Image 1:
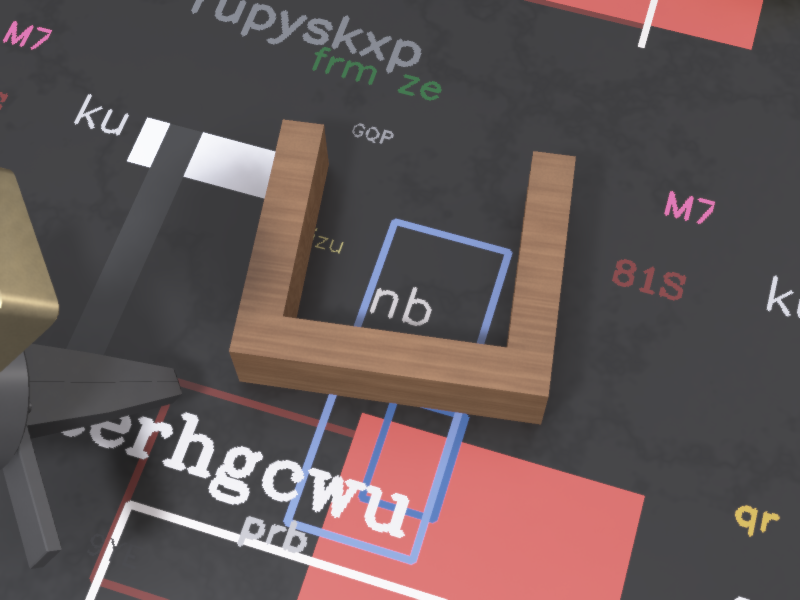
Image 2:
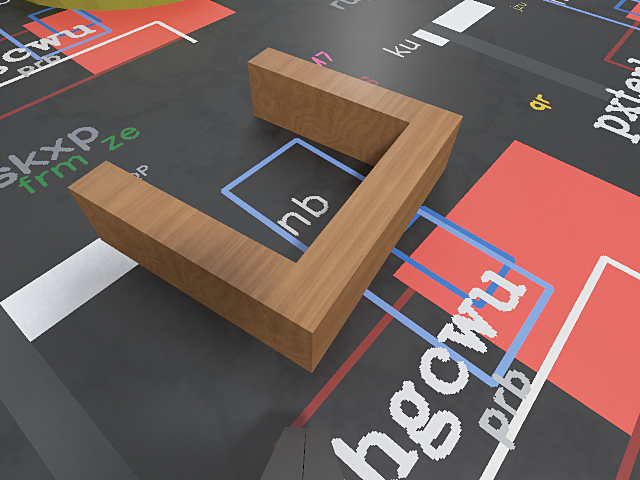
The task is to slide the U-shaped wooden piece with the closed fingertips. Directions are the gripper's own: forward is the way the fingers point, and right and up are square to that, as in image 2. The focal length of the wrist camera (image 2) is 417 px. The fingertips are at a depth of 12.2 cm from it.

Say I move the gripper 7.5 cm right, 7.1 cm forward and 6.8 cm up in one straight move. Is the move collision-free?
Yes.
